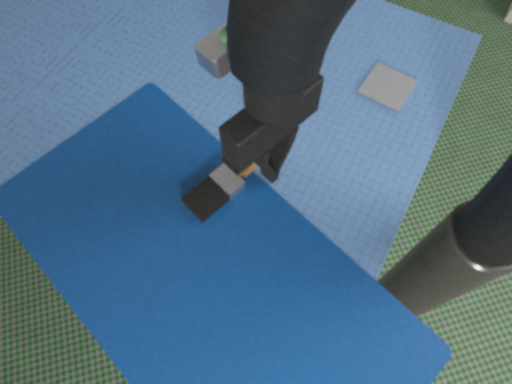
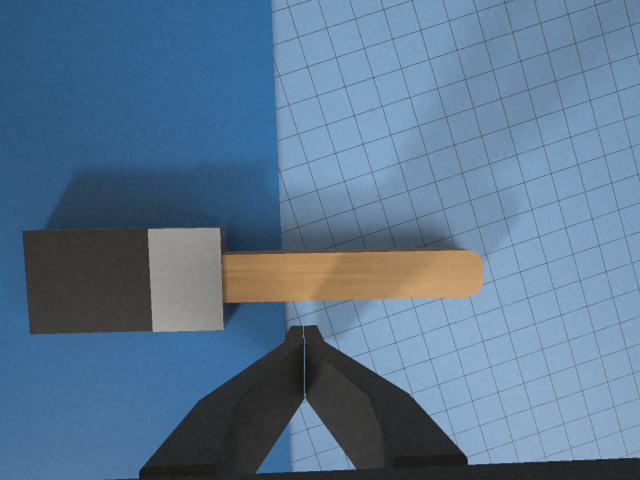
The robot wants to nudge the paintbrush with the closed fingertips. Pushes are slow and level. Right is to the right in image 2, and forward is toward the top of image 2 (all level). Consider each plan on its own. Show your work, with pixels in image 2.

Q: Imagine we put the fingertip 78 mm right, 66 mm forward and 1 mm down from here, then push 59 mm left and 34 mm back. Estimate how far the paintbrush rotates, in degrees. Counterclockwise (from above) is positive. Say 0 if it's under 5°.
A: Center of mass: [226, 276]
Path: [502, 185] to [353, 271]
Looking along the push, its line passes 24 mm left of the center of mass.
Pushing on the left turns it clockwise.
Answer: -13

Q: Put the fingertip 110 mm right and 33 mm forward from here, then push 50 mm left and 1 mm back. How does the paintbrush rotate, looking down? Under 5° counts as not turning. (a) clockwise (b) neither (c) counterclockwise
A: Center of mass: [226, 276]
Path: [578, 268] to [454, 270]
The line of the push goes through the center of mass.
That leaves almost no lever to turn it.
Answer: b

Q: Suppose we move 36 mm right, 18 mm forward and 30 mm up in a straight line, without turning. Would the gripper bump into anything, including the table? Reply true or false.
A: Path of the gripper's tip: [304, 351] to [416, 327]
Height above the table: 6 mm to 36 mm
Nothing is in the way.
Answer: false
